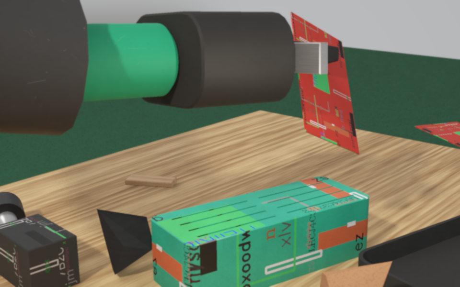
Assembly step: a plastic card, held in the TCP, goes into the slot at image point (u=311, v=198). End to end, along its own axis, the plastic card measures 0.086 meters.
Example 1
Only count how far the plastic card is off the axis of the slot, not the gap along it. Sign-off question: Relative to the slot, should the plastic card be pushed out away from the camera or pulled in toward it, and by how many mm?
Out away from the camera, 5.0 mm
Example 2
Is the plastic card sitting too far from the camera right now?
No
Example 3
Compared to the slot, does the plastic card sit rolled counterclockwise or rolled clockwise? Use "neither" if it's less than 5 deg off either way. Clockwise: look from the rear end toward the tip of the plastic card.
counterclockwise
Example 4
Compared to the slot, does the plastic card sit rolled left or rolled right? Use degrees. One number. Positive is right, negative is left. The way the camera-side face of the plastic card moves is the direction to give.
13.4
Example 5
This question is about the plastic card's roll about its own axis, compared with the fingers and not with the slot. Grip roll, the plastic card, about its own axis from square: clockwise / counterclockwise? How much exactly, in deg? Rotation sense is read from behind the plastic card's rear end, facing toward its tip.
counterclockwise, 8.6 deg
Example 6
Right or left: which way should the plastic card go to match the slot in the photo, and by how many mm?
Left, 12.6 mm
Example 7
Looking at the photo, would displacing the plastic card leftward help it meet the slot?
Yes
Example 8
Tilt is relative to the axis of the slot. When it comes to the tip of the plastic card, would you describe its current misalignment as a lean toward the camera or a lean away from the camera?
Toward
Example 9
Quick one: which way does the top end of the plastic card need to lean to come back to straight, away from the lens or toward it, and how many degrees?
Toward the lens, 41.1°
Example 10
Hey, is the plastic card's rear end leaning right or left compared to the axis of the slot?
left
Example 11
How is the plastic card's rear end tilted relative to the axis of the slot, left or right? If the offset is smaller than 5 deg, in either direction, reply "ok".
left
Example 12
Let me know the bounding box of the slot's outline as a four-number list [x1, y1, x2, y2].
[277, 190, 342, 207]
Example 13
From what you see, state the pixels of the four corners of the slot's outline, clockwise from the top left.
x=277, y=207, x=341, y=190, x=342, y=191, x=279, y=207
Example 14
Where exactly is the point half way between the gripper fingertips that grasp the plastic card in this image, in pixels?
x=328, y=53
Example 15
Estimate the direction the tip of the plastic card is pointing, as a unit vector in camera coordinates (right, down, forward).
[0.06, 0.90, -0.42]
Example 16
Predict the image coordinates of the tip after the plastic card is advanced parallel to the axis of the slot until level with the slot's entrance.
x=331, y=202
